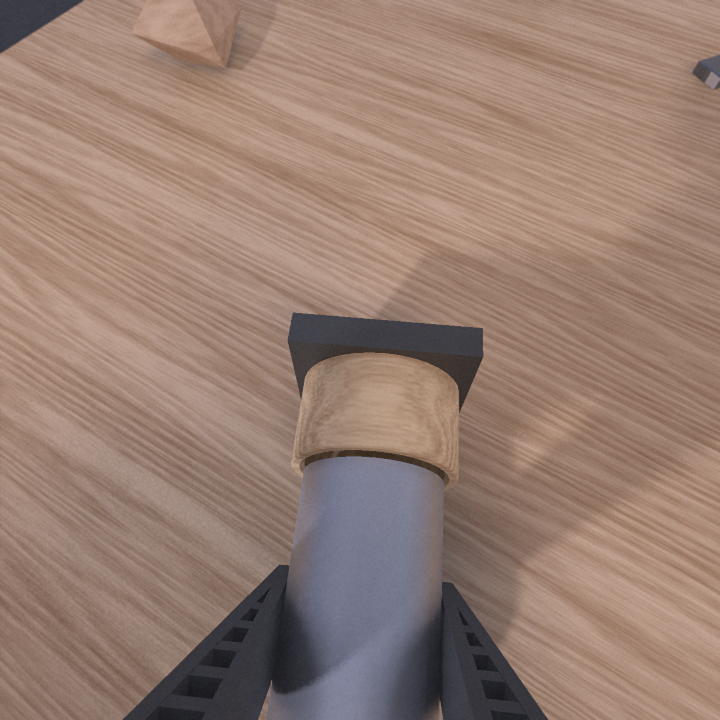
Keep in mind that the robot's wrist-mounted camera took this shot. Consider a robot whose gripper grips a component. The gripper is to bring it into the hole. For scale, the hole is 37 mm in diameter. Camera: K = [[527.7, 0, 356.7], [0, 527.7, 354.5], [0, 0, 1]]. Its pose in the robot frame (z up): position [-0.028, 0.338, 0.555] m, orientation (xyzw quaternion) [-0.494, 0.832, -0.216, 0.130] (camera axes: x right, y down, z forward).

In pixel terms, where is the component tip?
[373, 479]
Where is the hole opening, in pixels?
[373, 475]
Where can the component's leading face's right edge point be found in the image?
[443, 486]
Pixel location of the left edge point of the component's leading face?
[304, 473]
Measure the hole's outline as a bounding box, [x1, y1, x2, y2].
[303, 451, 444, 494]
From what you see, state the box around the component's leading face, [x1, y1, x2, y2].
[304, 456, 443, 498]
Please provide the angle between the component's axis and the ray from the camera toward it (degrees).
74.0
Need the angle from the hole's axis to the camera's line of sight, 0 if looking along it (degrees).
73.6
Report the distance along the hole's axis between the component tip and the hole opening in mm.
1 mm
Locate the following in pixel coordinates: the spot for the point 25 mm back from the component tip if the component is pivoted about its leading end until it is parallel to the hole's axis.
[364, 582]
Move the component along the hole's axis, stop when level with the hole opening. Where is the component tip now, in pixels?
[373, 475]
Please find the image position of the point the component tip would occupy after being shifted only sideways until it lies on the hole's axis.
[373, 479]
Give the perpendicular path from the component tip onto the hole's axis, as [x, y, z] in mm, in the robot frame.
[0.0, 0.0, 0.1]
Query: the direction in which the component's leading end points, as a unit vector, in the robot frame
[0.83, -0.56, 0.00]
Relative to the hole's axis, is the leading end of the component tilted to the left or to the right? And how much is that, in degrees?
0.0°
